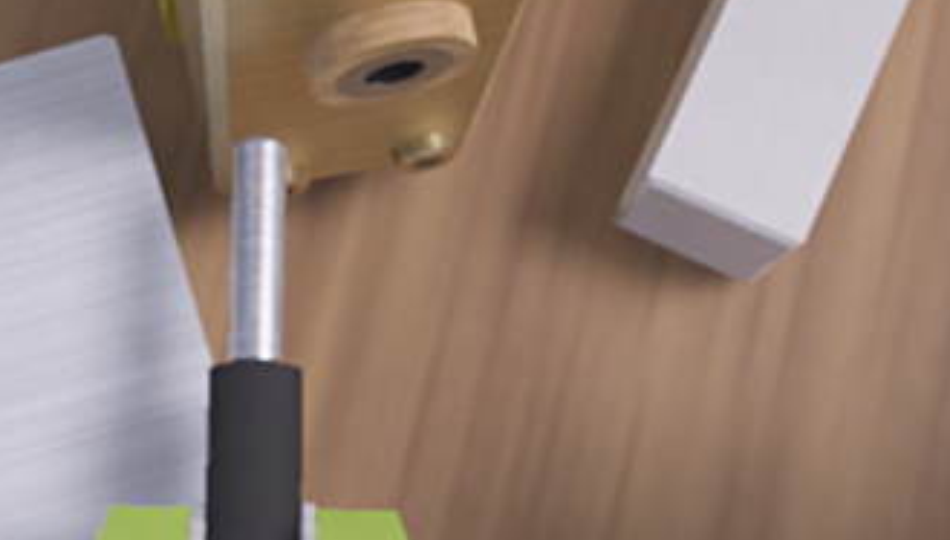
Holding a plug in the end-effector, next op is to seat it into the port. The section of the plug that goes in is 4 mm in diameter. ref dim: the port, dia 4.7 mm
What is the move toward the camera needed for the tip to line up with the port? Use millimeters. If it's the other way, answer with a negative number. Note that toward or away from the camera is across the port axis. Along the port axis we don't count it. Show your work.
Tip at (260, 141), port at (394, 72)
Gap along the axis ≈ 1.5 mm
Pushed straight in, it lands at (256, 123)
Its miss has a component of 16.4 px away from the camera
Scale that way ≈ 4.29 px/mm
Offset = 16.4 / 4.29 = 3.8 mm
=> +3.8

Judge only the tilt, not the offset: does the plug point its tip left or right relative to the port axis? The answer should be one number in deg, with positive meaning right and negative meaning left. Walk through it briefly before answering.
Tip at (260, 141)
20 mm back along its center line: (255, 396)
If it were straight, that would be at (315, 390)
The difference has a component of 58.9 px left
At about 13.29 px/mm, that's 58.9 / 13.29 = 4.4 mm
Its rear end leans asin(4.4 / 20) = 13° that way, so its tip points right
=> +13

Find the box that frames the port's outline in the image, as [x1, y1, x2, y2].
[363, 59, 425, 85]

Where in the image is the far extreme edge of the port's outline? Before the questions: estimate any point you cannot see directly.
(395, 83)

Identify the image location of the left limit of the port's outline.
(363, 80)

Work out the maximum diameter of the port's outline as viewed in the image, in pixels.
64 px

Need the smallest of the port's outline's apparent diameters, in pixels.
21 px

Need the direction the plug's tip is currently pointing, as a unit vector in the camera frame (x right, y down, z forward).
[0.02, -0.98, 0.19]
